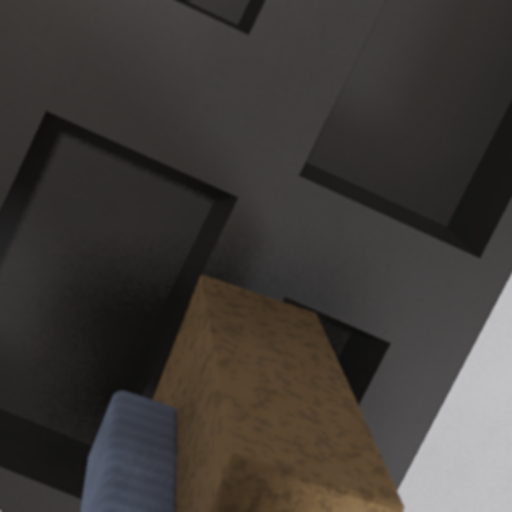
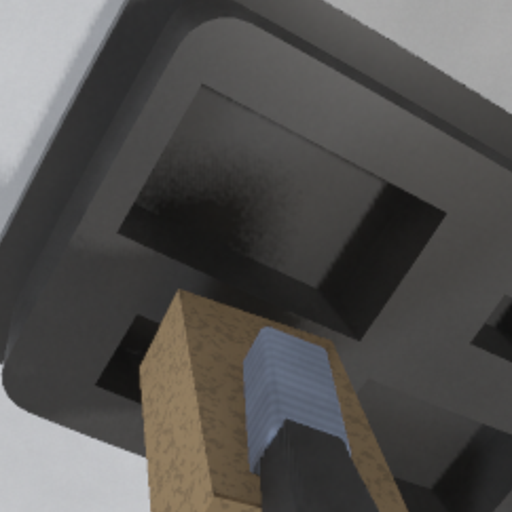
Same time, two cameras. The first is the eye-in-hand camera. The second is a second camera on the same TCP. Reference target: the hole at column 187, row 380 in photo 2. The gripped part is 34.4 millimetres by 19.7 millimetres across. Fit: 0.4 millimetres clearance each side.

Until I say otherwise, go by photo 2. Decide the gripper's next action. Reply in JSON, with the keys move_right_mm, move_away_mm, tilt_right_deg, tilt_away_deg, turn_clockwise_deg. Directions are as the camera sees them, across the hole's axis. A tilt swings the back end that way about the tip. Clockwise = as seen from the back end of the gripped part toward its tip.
{"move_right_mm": -11.3, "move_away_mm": 11.1, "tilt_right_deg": 0, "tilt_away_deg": 0, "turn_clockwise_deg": 5}
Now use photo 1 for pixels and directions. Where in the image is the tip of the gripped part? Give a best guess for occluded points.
[220, 389]
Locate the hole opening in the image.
[293, 408]
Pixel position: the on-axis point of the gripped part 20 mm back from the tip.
[231, 447]
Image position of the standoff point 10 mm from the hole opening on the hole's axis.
[302, 435]
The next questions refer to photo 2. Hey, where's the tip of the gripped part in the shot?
[236, 353]
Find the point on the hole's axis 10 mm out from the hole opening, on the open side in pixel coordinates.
[191, 406]
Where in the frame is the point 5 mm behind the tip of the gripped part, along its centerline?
[239, 367]
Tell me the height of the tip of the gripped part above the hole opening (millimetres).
10.0 mm
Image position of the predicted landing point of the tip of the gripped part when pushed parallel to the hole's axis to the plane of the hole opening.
[230, 328]
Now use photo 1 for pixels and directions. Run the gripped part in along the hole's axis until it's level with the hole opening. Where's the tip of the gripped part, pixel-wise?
[216, 364]
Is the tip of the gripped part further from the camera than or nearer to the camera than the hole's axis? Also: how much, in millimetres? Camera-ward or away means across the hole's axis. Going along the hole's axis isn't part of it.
Nearer, 11.4 mm
